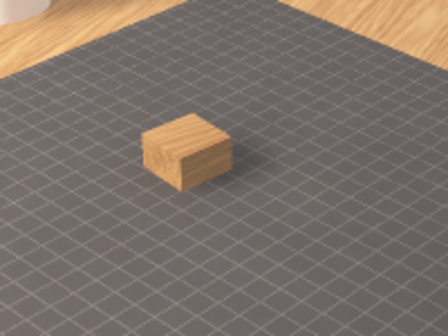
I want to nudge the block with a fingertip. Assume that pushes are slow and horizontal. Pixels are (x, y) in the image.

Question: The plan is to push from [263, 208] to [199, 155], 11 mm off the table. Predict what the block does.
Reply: It slides along with almost no turn.
